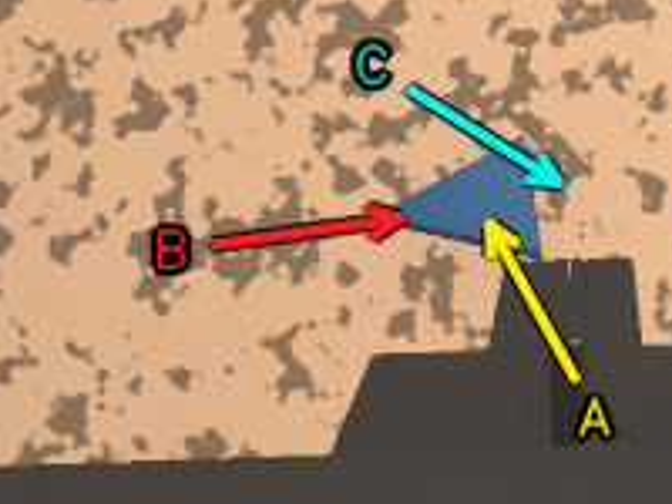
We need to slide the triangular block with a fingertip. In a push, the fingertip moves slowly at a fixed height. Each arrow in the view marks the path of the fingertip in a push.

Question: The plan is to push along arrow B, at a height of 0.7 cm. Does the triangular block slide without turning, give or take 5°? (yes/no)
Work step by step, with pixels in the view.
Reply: The push goes from (215, 244) to (398, 218).
In the view, it goes mostly right.
The center of mass is at (483, 205).
The push's line passes through the center of mass.
Pushing right, through the center of mass, slides it with almost no turn.
Answer: yes
